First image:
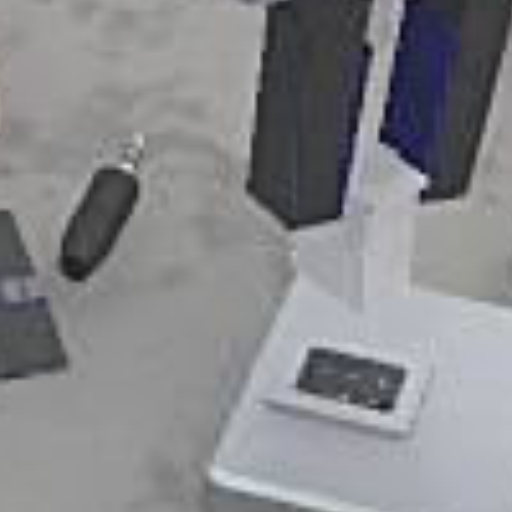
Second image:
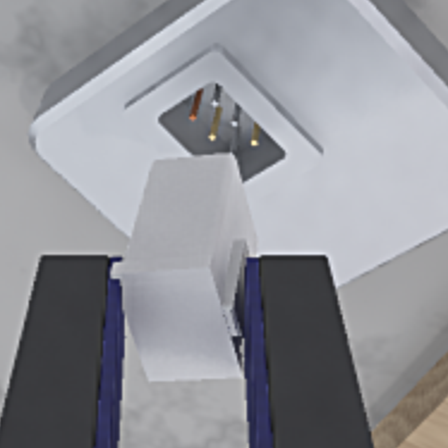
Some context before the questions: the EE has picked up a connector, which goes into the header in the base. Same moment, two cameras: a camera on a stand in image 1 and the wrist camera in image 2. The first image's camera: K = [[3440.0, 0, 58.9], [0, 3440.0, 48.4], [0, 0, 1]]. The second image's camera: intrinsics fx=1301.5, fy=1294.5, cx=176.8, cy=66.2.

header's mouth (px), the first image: (350, 379)
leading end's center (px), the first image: (349, 277)
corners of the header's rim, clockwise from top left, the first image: (311, 345), (409, 368), (391, 413), (291, 390)
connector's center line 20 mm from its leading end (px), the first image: (358, 175)
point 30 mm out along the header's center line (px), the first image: (364, 230)
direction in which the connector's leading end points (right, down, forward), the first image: [-0.02, 0.81, 0.59]
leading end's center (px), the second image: (205, 203)
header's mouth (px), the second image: (221, 137)
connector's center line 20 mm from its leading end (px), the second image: (180, 315)
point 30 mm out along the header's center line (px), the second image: (188, 285)
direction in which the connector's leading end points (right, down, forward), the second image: [0.16, -0.55, 0.82]
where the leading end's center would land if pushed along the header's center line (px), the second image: (224, 119)
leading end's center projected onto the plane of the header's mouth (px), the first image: (342, 366)
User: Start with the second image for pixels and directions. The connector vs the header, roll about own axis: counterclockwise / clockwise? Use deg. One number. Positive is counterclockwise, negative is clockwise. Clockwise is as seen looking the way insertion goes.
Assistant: -29
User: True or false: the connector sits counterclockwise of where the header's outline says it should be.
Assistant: False.
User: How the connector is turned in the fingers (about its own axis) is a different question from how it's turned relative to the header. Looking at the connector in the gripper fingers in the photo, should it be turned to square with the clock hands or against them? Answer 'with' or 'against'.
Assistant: with
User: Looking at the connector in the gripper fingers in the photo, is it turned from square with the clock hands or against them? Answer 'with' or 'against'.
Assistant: against
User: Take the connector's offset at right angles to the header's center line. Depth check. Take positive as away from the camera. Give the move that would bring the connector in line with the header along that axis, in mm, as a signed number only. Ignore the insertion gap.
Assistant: +3
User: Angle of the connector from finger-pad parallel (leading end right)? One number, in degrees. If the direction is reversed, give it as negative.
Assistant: 9
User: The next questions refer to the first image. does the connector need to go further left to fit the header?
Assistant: no
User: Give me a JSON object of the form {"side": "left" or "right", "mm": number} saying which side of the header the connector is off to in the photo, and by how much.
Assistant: {"side": "left", "mm": 2}
